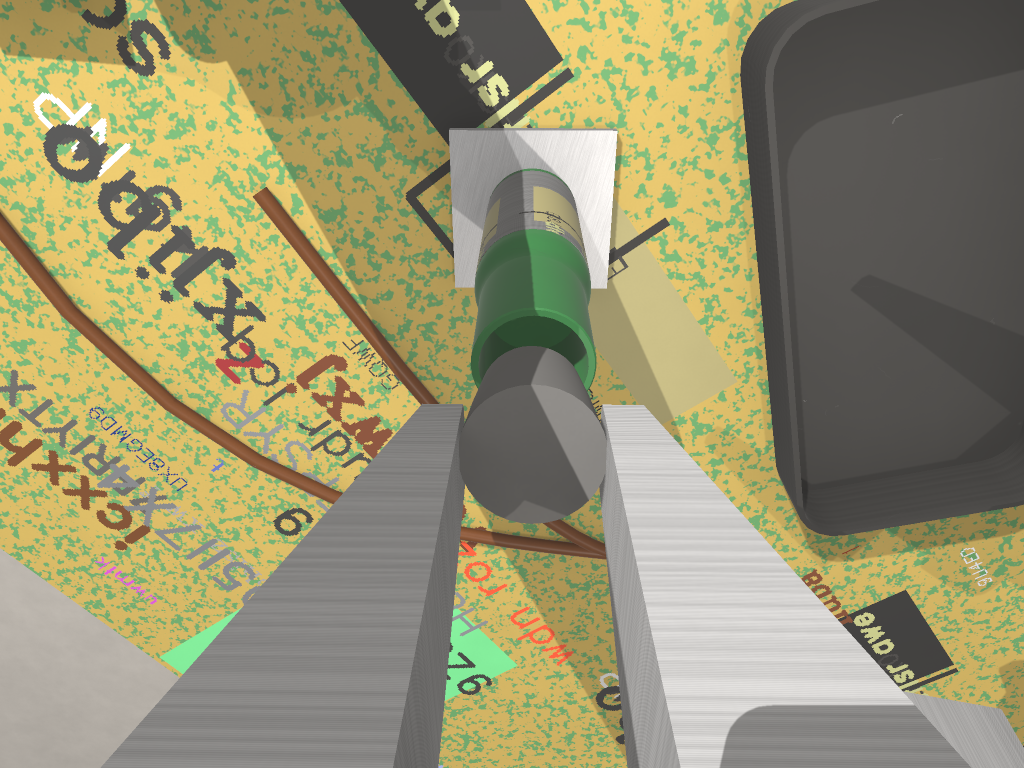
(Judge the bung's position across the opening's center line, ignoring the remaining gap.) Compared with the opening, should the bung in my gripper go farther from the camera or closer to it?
It should go closer to the camera.

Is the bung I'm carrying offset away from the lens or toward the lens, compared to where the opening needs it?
It's offset away from the lens.

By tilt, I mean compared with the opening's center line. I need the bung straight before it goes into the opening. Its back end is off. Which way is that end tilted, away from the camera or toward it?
Toward the camera.

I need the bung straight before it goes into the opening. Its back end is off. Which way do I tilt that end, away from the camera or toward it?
Away from the camera.
